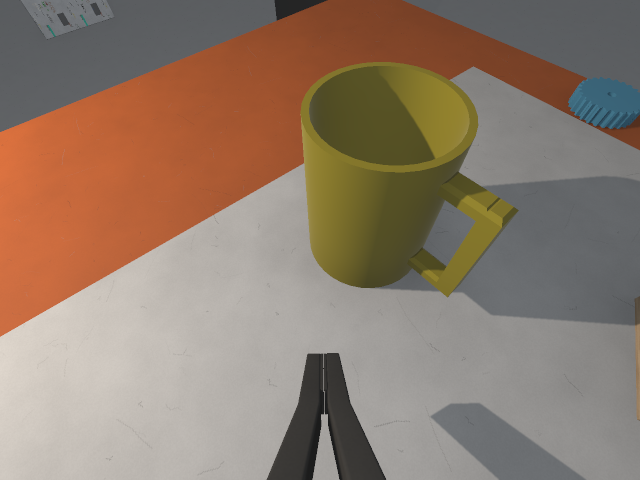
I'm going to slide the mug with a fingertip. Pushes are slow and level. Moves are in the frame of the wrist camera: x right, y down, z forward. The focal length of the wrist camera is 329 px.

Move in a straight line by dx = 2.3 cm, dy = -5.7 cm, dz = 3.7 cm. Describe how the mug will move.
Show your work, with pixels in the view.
The push goes from (323, 364) to (367, 228).
In the view, it goes mostly up.
The center of mass is at (380, 202).
The push's line passes through the center of mass.
Pushing up, through the center of mass, slides it with almost no turn.
Answer: It slides along with almost no turn.

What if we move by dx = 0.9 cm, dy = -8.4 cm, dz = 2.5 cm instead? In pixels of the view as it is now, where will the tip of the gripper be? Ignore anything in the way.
(342, 172)

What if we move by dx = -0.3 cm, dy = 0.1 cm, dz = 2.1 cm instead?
(317, 349)

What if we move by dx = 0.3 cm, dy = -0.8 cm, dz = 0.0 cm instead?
(331, 345)

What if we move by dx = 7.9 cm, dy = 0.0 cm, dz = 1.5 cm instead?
(497, 352)
